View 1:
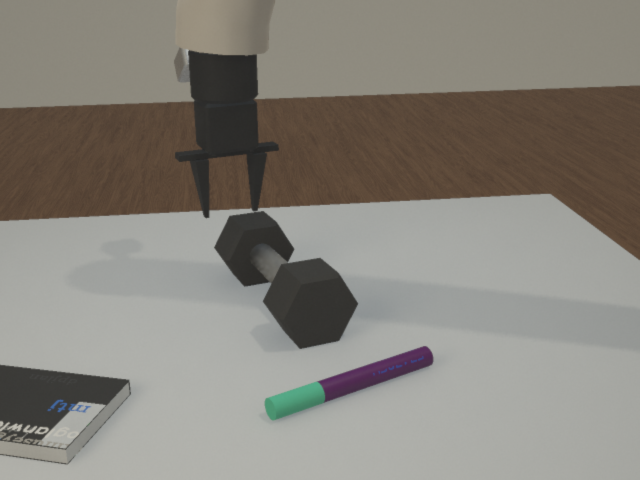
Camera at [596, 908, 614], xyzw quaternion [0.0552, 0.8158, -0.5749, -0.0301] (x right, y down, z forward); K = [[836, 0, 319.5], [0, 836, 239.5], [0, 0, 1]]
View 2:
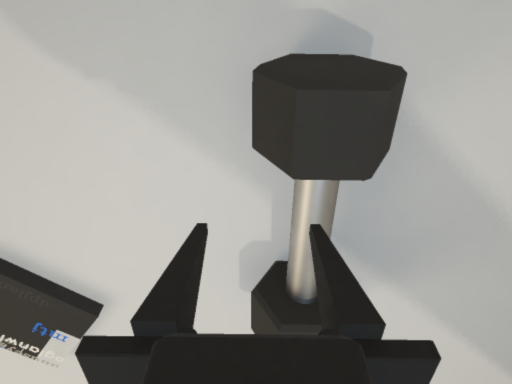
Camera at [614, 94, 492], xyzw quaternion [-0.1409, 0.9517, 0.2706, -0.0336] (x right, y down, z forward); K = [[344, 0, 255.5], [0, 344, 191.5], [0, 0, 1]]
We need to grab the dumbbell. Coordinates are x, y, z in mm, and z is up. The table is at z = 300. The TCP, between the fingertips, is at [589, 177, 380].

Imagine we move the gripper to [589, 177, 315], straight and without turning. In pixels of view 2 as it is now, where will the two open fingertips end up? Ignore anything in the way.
[222, 157] and [295, 158]

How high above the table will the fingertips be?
15 mm

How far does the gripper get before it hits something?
About 40 mm

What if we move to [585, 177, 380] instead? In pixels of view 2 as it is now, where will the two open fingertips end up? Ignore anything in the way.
[218, 229] and [319, 230]

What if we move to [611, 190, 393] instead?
[141, 260] and [249, 261]
